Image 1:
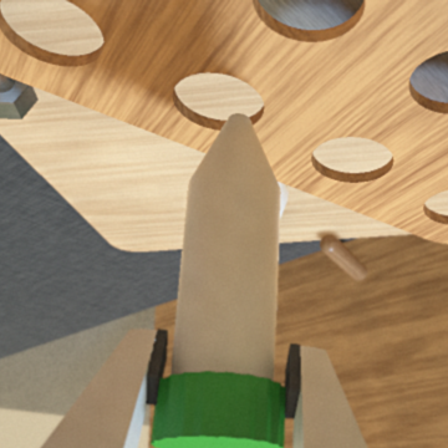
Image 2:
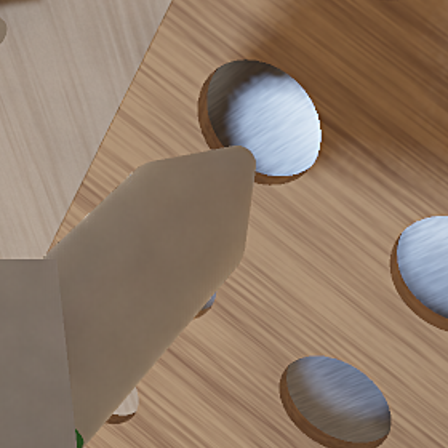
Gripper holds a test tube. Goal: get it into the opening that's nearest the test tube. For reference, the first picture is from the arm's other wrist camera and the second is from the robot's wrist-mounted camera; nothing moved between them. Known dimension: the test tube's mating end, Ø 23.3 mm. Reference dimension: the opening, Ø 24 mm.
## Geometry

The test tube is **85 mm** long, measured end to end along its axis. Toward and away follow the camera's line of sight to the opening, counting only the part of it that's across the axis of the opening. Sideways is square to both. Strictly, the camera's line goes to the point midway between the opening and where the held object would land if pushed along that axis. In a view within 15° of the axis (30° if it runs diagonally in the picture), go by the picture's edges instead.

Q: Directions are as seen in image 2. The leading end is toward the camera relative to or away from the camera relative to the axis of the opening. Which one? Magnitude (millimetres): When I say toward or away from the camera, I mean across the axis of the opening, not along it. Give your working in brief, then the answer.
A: Image 2: leading end at [241, 159], opening at [257, 124]
Image 1: leading end at [239, 119], opening at [218, 103]
Let g be the gap along the axis, d the offset away from image 2's camera, and s the offset downward in image 2
s ≈ 2.6 mm
In image 2 it looks 6.3 mm out along the axis: 0.61 g + 0.79 d - 0.01 s = 6.3
In image 1 it looks 5.9 mm across the axis (right is positive): 0.85 d + 0.53 s = 5.9
Solving: g = 3.5 mm, d = 5.3 mm
Answer: away, 5.3 mm

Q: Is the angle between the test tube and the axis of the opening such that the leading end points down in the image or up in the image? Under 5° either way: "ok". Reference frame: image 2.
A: ok

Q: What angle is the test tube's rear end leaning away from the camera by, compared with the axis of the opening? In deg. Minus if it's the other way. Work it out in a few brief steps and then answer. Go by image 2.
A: Leading end at [241, 159]
50 mm back along its center line: [85, 325]
If it were straight, that would be at [86, 312]
The difference has a component of 9.6 px away from the camera
At about 4.32 px/mm, that's 9.6 / 4.32 = 2.2 mm
Its rear end leans asin(2.2 / 50) = 3° that way, so its leading end points toward the camera
Answer: 3
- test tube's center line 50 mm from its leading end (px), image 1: [227, 298]
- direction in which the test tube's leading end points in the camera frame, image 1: [0.02, -0.94, 0.35]
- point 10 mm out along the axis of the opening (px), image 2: [231, 149]
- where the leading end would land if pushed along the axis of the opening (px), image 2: [250, 151]
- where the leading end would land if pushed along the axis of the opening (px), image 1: [240, 109]

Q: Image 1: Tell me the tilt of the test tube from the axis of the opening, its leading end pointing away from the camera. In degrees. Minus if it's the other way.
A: 0
